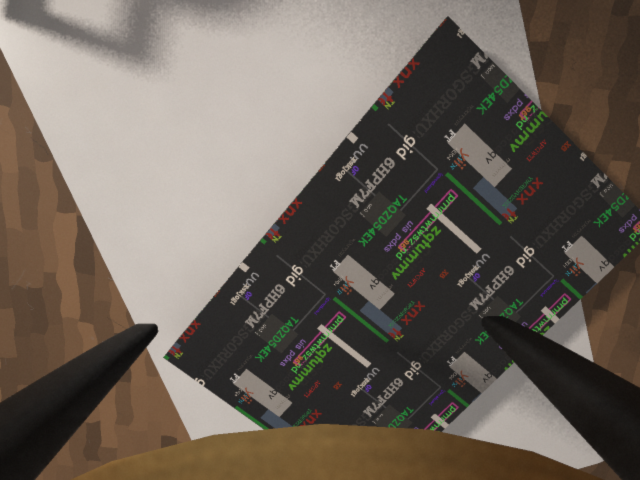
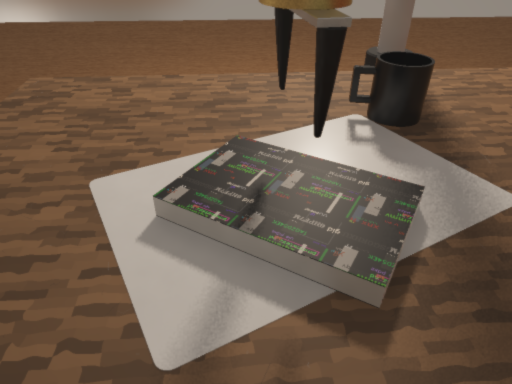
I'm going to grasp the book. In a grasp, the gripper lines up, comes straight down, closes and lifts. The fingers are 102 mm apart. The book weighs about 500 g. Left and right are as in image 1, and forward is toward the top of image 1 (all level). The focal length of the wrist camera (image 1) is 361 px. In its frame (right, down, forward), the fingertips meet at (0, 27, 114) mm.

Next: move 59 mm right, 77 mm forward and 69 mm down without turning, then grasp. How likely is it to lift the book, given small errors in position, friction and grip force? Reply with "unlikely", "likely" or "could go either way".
unlikely

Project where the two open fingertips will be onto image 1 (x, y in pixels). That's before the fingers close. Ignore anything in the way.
(336, 105) and (557, 101)
